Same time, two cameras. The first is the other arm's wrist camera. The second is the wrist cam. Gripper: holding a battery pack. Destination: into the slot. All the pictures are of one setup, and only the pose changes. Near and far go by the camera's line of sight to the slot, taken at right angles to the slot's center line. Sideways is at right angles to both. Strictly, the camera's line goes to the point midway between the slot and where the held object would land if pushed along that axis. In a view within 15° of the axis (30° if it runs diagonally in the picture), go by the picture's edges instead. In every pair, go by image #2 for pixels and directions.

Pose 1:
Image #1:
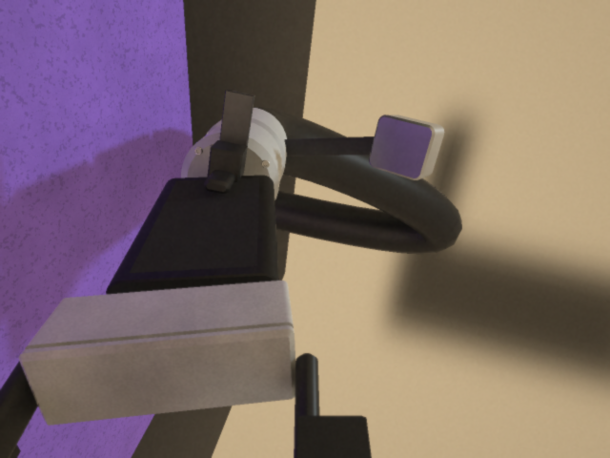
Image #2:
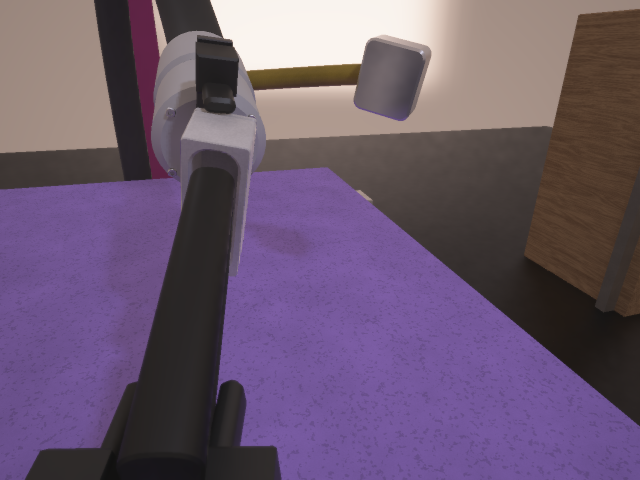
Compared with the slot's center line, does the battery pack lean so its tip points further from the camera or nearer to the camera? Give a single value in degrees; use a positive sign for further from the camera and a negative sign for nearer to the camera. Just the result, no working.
2
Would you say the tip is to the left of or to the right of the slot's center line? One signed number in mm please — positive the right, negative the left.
1.2
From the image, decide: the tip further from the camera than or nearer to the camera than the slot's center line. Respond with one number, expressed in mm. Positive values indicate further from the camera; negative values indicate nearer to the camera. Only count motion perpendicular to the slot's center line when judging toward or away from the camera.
-2.6
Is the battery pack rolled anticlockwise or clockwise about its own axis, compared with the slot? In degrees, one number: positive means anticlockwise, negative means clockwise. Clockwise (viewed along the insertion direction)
1
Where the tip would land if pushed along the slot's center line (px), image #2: (216, 213)
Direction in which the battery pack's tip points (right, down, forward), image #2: [-0.09, -0.66, 0.75]

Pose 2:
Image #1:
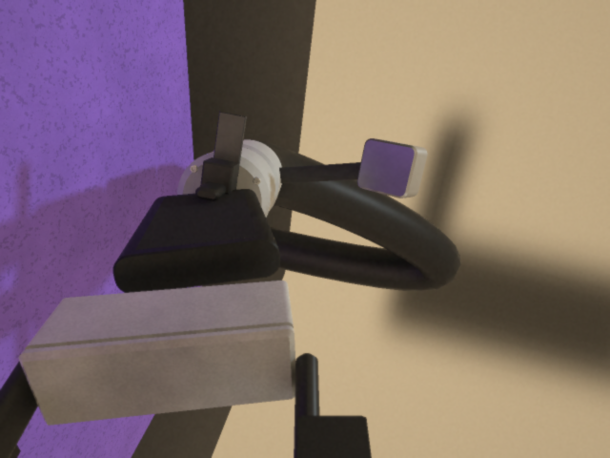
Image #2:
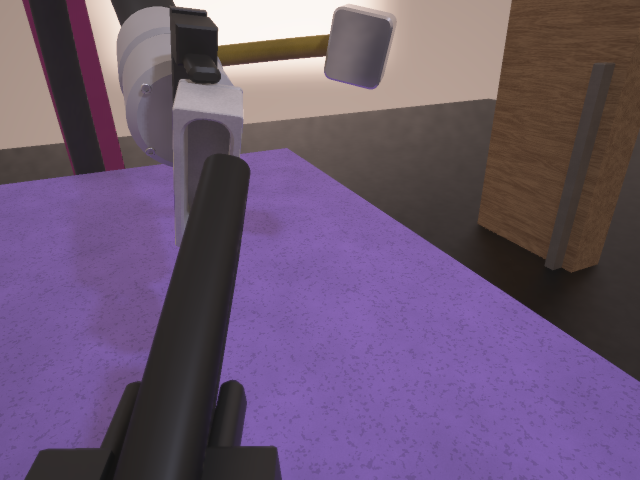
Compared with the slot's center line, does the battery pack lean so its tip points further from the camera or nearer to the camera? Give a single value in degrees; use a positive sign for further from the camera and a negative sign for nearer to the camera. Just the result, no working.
-6
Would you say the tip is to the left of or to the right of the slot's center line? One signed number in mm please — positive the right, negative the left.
7.7
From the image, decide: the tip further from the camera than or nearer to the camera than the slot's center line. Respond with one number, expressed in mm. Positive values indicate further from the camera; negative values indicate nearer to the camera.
-4.0
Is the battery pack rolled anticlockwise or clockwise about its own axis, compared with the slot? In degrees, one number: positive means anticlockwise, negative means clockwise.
0
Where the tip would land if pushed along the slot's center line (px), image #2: (224, 183)
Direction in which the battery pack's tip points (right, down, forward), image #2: [-0.01, -0.74, 0.67]

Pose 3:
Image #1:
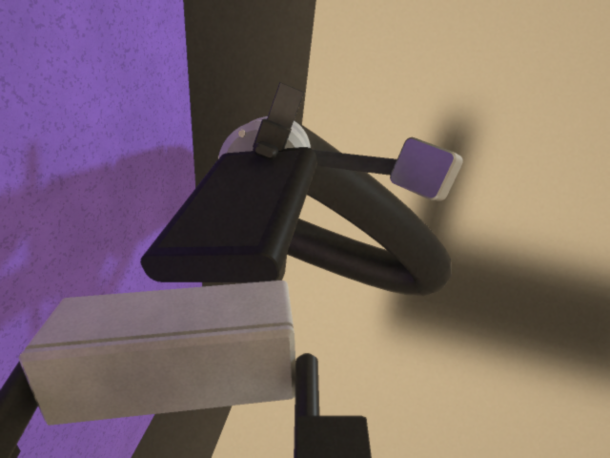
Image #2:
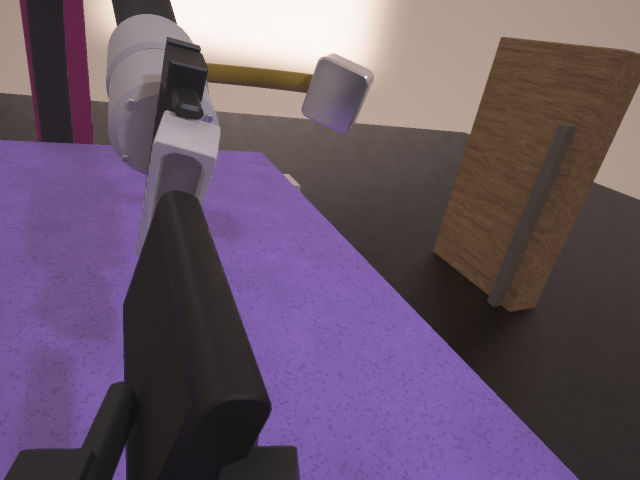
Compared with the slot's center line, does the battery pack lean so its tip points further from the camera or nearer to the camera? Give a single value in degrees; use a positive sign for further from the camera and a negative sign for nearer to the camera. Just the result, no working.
17
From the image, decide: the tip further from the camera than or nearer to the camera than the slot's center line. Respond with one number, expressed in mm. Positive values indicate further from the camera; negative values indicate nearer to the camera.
-4.3
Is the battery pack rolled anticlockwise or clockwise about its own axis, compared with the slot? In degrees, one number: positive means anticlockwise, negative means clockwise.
-8
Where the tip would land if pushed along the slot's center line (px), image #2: (173, 204)
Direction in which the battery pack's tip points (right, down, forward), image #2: [-0.38, -0.50, 0.78]

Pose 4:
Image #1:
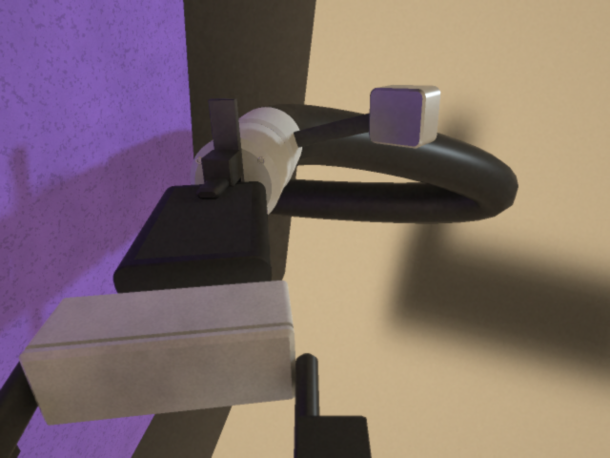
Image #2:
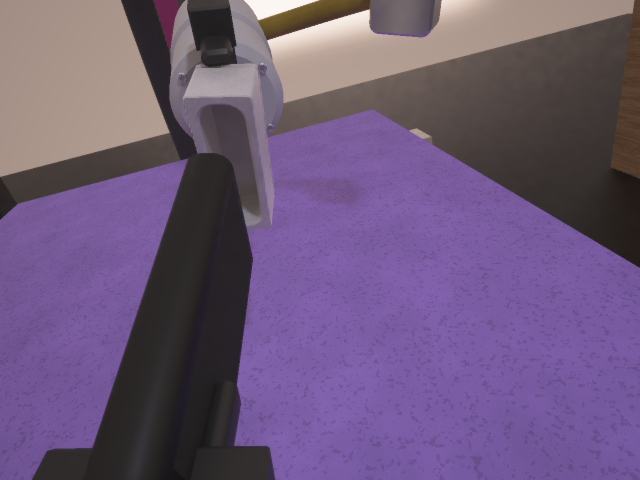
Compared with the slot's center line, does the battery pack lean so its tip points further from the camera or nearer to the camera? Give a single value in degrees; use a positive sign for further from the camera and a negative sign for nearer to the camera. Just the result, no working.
0
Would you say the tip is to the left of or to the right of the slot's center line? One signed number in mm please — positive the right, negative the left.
0.0
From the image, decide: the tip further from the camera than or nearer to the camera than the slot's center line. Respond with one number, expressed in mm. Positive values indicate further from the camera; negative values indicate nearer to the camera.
0.0
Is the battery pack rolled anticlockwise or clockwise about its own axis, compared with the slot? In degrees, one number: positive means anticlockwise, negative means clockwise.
0
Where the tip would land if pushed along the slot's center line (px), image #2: (233, 173)
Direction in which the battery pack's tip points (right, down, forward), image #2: [-0.01, -0.74, 0.67]

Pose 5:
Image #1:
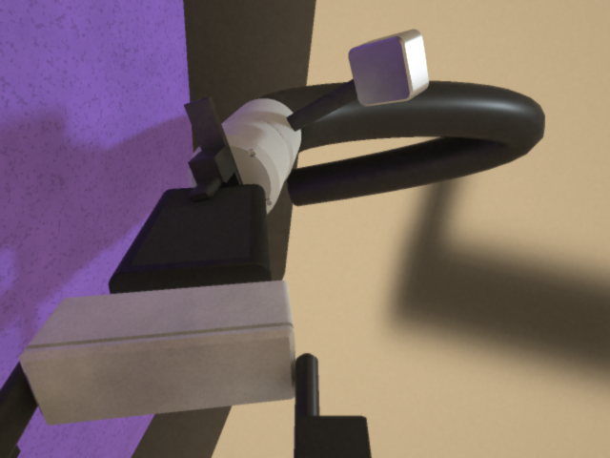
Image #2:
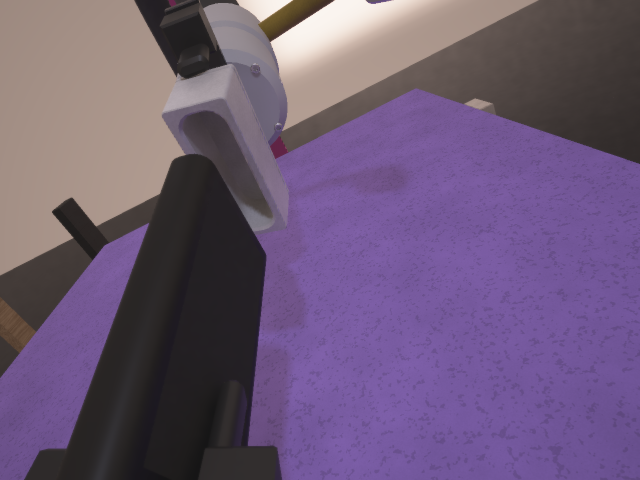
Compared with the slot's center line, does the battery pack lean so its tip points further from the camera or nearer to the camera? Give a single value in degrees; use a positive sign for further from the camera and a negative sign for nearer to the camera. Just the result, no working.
0
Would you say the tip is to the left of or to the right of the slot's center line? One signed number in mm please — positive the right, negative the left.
0.0
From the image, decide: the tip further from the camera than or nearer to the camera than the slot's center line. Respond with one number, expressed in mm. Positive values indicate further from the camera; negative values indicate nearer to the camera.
0.3
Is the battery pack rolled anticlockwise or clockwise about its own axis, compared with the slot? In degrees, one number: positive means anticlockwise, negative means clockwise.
0
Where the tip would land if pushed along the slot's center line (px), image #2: (231, 179)
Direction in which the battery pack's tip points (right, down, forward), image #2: [-0.01, -0.75, 0.67]

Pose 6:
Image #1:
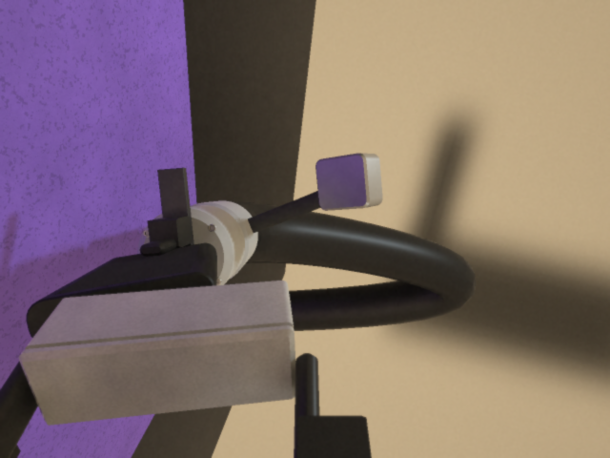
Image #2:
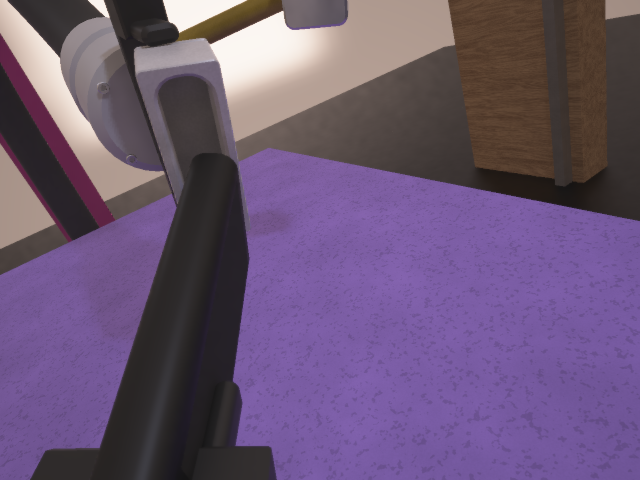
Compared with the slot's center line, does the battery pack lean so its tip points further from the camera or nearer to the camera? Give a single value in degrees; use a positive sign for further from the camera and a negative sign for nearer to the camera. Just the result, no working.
-6
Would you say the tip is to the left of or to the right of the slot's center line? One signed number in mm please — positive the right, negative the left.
1.8
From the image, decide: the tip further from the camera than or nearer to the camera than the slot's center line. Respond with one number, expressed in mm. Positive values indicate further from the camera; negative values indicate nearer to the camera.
20.1
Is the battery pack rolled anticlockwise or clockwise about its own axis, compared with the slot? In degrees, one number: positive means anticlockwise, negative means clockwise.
-4
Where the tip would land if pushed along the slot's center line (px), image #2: (220, 207)
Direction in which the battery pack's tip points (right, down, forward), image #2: [-0.01, -0.74, 0.67]
